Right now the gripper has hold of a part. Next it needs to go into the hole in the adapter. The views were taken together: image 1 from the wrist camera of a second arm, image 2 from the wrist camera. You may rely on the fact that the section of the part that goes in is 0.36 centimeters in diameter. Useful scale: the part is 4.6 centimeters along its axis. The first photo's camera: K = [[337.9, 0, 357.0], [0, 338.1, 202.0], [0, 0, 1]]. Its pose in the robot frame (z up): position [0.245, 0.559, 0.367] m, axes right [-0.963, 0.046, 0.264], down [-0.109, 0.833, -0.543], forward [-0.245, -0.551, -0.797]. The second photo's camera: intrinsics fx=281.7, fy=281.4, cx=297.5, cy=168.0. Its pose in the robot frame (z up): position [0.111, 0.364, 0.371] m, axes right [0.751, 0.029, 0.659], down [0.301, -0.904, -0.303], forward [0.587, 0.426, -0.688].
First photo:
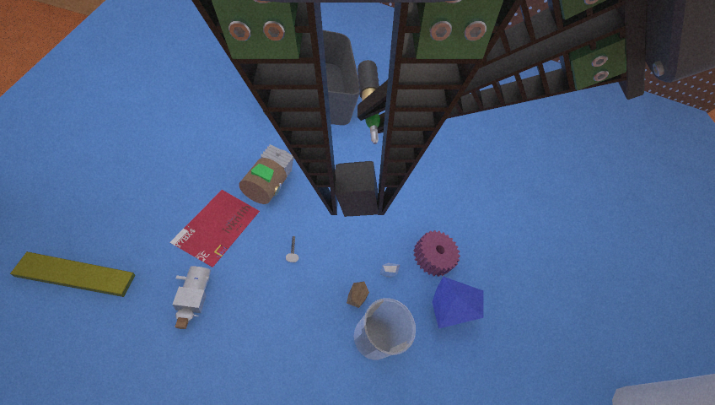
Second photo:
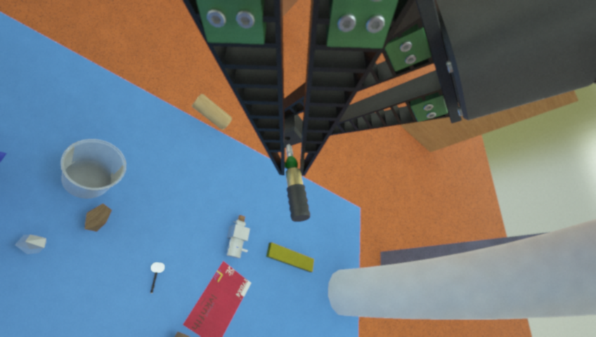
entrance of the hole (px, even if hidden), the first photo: (360, 170)
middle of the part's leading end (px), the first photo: (375, 143)
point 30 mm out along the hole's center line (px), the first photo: (359, 120)
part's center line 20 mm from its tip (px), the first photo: (371, 108)
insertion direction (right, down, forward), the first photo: [0.01, 0.90, -0.44]
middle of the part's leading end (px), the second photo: (288, 145)
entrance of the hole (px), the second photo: (287, 138)
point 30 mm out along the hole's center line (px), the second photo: (289, 179)
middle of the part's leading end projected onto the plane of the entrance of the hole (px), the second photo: (287, 129)
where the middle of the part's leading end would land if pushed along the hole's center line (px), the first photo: (376, 164)
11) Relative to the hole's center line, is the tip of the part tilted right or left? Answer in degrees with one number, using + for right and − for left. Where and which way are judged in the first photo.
3.3
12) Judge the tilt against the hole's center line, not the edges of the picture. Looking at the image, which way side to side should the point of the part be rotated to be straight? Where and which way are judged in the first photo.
Left
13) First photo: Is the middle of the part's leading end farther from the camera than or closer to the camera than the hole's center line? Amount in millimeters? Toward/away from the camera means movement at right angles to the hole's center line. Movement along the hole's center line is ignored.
5 mm closer
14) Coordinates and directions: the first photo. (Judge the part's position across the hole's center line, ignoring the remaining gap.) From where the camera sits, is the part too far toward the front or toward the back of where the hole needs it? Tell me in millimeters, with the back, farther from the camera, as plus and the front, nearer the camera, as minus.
-5 mm
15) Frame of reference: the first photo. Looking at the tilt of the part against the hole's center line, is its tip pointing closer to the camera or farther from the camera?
farther
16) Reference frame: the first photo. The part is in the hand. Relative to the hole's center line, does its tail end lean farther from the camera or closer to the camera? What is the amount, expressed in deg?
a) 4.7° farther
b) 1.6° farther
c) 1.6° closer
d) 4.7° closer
d
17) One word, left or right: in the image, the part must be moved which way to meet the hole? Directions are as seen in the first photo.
left
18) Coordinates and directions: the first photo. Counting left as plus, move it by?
7 mm
